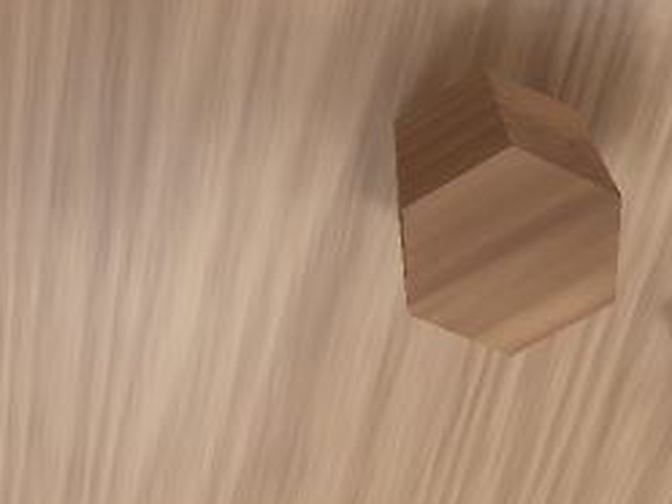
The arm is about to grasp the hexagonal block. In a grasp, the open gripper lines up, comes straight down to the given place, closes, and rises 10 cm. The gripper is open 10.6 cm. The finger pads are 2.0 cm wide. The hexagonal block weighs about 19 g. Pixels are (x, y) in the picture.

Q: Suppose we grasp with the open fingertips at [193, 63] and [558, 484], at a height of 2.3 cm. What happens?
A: It slips out as the fingers close.
